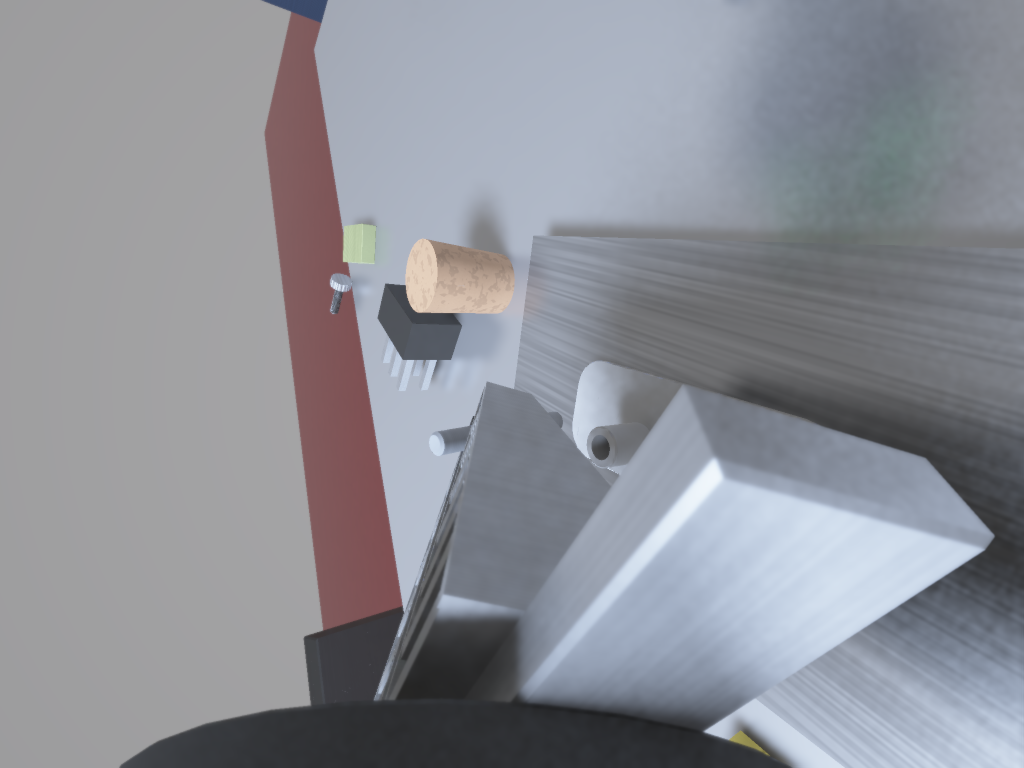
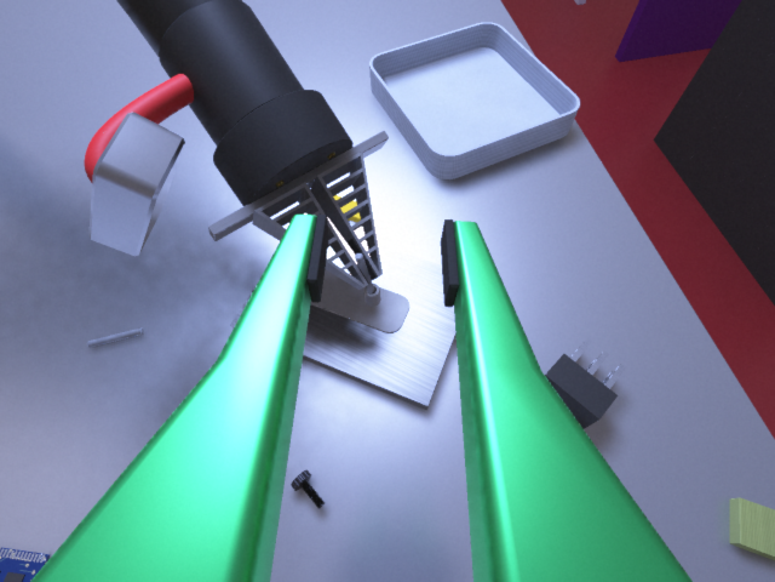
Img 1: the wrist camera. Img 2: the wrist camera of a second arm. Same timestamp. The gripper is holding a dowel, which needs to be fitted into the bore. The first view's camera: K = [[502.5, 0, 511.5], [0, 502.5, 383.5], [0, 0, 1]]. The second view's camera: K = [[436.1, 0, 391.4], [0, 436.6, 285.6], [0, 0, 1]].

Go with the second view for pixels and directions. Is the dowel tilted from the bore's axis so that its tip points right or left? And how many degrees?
Right, 8°
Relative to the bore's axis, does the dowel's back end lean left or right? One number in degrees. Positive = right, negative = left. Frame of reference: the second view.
-8
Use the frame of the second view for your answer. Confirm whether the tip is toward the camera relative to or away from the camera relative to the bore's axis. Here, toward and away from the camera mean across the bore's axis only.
Toward
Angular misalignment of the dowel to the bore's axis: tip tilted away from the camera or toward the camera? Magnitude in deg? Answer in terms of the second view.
Toward, 5°
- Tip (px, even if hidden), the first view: [556, 420]
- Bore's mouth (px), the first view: [600, 447]
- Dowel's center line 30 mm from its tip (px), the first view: [459, 439]
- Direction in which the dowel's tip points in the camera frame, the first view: [0.71, -0.07, 0.70]
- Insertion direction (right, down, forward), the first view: [0.81, -0.03, 0.58]
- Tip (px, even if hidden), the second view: [371, 290]
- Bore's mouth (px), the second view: [371, 289]
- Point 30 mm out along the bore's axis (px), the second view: [368, 265]
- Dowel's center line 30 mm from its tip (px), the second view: [360, 262]
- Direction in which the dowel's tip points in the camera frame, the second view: [0.16, 0.55, 0.82]
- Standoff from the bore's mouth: 12.9 mm
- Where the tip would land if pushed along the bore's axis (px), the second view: [372, 300]
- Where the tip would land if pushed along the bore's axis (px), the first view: [595, 417]
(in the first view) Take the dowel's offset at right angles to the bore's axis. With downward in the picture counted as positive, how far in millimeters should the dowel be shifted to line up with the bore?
+7.8 mm
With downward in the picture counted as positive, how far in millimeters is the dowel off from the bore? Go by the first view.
-7.8 mm
